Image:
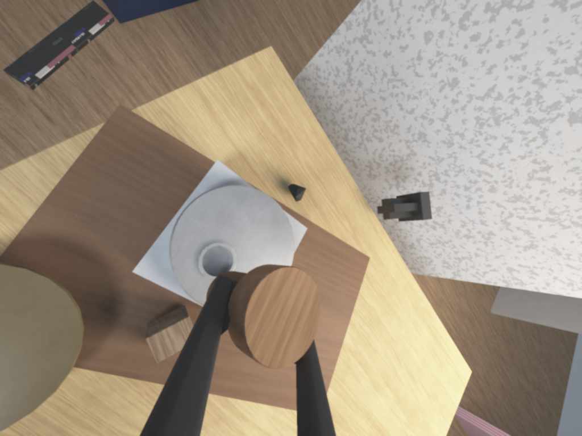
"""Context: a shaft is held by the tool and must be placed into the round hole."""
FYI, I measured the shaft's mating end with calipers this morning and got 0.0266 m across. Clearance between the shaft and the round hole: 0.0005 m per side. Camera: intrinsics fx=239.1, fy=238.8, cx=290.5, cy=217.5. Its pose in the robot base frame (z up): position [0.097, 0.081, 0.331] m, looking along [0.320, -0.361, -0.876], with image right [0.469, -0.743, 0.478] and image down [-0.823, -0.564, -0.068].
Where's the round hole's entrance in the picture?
(218, 261)
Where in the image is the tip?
(229, 295)
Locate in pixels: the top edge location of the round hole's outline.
(218, 245)
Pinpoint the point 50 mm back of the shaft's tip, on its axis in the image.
(283, 313)
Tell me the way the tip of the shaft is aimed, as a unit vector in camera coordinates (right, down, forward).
[-0.62, 0.10, 0.77]
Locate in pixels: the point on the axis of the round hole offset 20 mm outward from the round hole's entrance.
(223, 263)
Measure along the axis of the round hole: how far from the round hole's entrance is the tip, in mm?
Unclear from nearly end-on: probably 72 to 96 mm. A side view would help.
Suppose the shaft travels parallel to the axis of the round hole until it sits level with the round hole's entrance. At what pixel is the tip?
(204, 274)
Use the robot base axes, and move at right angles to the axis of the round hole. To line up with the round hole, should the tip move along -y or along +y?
-y
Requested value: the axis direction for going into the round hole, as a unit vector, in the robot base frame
[0.00, 0.00, -1.00]
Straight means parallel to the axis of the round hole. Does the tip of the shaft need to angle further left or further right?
Further right
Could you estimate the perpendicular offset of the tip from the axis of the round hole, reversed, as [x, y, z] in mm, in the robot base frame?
[15.0, -3.7, 0.0]
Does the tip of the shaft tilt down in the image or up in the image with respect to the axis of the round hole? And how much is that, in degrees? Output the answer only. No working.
down, 2 degrees
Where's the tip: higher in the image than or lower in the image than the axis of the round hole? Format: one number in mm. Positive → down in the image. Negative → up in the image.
10.7
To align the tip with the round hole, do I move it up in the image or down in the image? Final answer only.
up
